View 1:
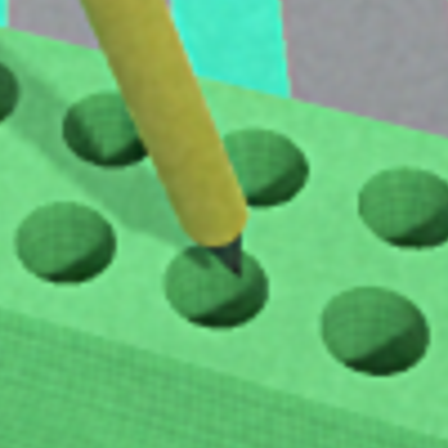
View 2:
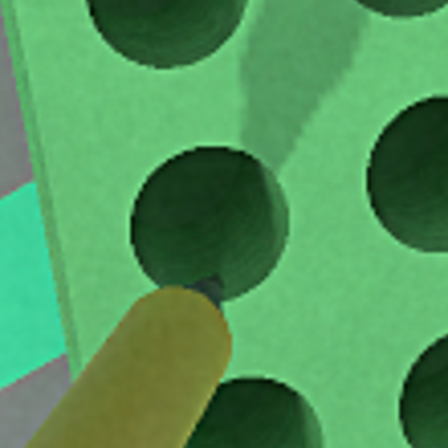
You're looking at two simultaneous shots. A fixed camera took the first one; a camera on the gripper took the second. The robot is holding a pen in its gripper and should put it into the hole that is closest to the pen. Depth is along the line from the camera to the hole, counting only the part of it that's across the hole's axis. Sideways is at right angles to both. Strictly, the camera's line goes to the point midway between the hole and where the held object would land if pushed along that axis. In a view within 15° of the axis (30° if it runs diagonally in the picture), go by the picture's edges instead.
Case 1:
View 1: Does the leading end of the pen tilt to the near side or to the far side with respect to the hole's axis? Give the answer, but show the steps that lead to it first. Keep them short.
Leading end at (238, 273)
50 mm back along its center line: (176, 127)
If it were straight, that would be at (236, 42)
The difference has a component of 75.2 px to the near side
At about 5.77 px/mm, that's 75.2 / 5.77 = 13.0 mm
Its rear end leans asin(13.0 / 50) = 15° that way, so its leading end points to the far side
Answer: Far side

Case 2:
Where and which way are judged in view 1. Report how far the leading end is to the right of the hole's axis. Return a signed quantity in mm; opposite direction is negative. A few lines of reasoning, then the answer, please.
Leading end at (238, 273), hole at (215, 285)
Gap along the axis ≈ 5.5 mm
Pushed straight in, it lands at (238, 296)
Its miss has a component of 22.6 px right
Scale that way ≈ 6.94 px/mm
Offset = 22.6 / 6.94 = 3.3 mm
Answer: 3.3

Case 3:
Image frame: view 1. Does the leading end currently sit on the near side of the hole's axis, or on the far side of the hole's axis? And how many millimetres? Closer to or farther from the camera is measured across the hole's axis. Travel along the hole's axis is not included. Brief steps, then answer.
View 1: leading end at (238, 273), hole at (215, 285)
View 2: leading end at (215, 279), hole at (210, 225)
Let g be the gap along the axis, d the offset away from view 1's camera, and s the offset to the right in view 1
s ≈ 3.3 mm
In view 1 it looks 1.8 mm out along the axis: 0.6 g + 0.8 d - 0.01 s = 1.8
In view 2 it looks -2.1 mm across the axis (right is positive): 1.0 d - 0.07 s = -2.1
Solving: g = 5.5 mm, d = -1.9 mm
Answer: 1.9 mm to the near side

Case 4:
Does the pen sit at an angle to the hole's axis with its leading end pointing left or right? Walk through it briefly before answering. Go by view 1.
Leading end at (238, 273)
50 mm back along its center line: (176, 127)
If it were straight, that would be at (236, 42)
The difference has a component of 60.4 px left
At about 7.64 px/mm, that's 60.4 / 7.64 = 7.9 mm
Its rear end leans asin(7.9 / 50) = 9° that way, so its leading end points right
Answer: Right
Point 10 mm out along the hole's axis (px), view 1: (215, 242)
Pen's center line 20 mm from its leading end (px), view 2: (178, 337)
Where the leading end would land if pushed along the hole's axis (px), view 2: (207, 263)

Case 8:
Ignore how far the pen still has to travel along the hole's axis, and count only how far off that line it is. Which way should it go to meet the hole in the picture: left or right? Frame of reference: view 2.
Right

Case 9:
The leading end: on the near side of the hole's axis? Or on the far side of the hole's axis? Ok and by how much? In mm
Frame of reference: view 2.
3.2 mm to the far side
